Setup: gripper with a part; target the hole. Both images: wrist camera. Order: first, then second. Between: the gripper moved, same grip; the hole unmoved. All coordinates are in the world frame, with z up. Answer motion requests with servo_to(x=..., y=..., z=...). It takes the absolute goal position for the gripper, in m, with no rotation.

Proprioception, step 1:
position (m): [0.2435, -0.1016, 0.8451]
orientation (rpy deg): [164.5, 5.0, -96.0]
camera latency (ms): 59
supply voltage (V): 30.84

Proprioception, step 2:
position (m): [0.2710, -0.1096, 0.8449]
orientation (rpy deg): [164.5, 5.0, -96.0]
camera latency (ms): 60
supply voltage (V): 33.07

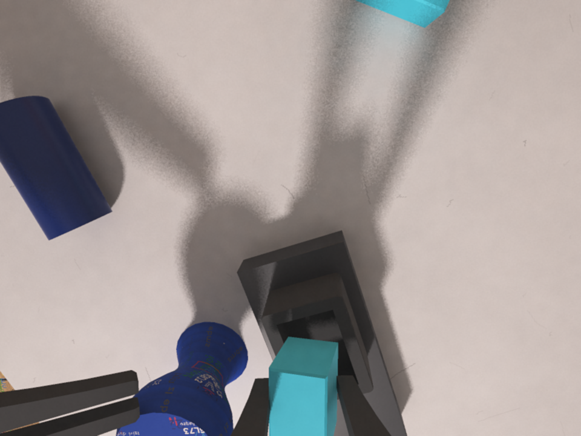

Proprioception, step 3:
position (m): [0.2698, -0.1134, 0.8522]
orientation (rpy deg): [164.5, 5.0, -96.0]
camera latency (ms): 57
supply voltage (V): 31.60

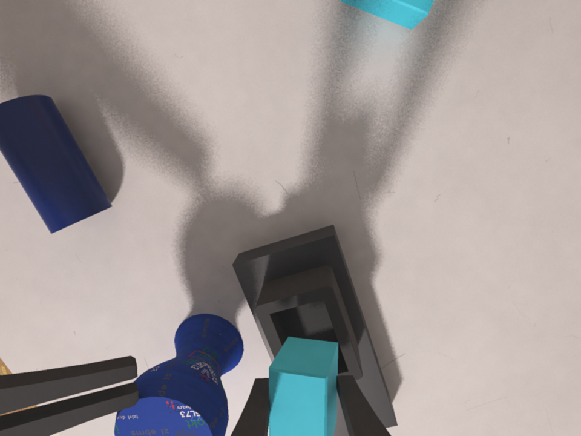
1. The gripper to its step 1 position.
servo_to(x=0.2435, y=-0.1016, z=0.8451)
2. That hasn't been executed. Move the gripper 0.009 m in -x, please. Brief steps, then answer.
Now at [0.2698, -0.1134, 0.8522]
Move by [-0.0090, 0.0000, 0.0000]
x: 0.2698 - 0.0090 = 0.2608
y: -0.1134 + 0.0000 = -0.1134
z: 0.8522 + 0.0000 = 0.8522
So: servo_to(x=0.2608, y=-0.1134, z=0.8522)
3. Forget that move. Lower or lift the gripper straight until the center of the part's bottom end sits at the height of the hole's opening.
servo_to(x=0.2698, y=-0.1134, z=0.8374)
